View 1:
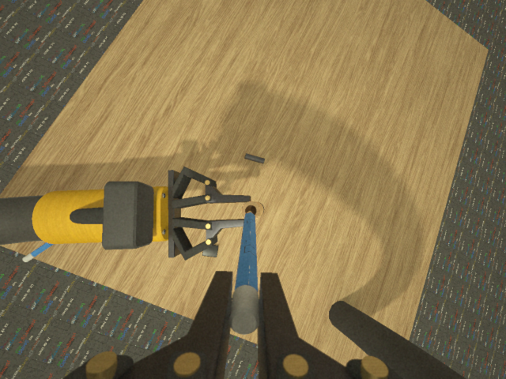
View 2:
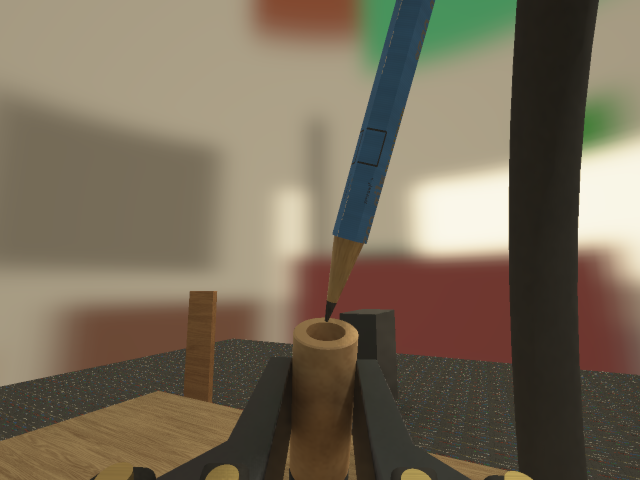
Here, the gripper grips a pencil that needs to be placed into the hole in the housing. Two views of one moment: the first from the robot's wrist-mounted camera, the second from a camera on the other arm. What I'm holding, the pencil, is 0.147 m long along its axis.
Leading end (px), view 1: (250, 210)
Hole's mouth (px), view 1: (250, 210)
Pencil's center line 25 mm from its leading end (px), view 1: (249, 218)
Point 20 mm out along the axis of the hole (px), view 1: (247, 211)
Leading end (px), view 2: (326, 321)
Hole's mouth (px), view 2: (325, 331)
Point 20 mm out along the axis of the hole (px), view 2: (329, 261)
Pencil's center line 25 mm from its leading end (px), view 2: (350, 233)
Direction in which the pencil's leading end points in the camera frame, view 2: [-0.26, 0.96, 0.07]
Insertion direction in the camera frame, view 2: [-0.05, 0.98, 0.18]
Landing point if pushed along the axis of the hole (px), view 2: (325, 331)
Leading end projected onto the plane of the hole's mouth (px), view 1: (250, 210)
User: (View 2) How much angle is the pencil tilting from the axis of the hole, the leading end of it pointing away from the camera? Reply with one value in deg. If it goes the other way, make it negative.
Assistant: -6
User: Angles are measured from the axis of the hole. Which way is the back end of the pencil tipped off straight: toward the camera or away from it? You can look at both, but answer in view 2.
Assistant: The back end is tipped away from the camera.
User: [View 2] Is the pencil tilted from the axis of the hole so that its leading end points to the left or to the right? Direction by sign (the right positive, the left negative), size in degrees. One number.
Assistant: -12
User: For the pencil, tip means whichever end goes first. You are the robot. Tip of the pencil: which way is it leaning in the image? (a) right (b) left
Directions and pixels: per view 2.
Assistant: b
